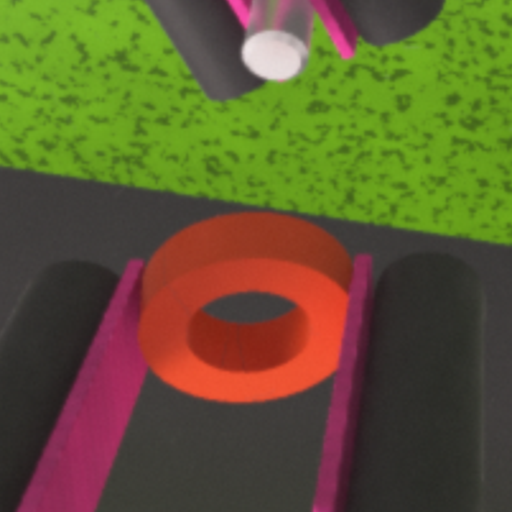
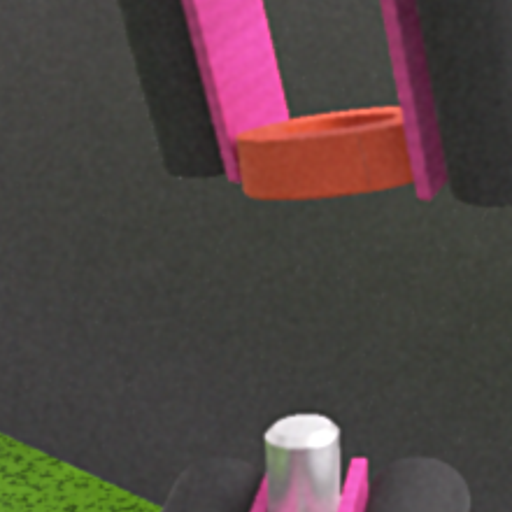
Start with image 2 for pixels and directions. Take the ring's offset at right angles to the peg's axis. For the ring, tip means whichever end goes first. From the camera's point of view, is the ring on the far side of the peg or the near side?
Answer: The far side

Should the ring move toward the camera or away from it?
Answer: toward

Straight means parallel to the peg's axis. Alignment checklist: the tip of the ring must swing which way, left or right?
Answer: left

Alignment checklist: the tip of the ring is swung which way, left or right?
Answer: right

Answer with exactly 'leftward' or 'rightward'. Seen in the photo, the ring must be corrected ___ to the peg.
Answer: leftward

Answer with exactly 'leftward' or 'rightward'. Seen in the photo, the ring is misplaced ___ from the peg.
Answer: rightward

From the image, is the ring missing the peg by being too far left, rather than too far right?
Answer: No

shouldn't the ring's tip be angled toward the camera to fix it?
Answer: no
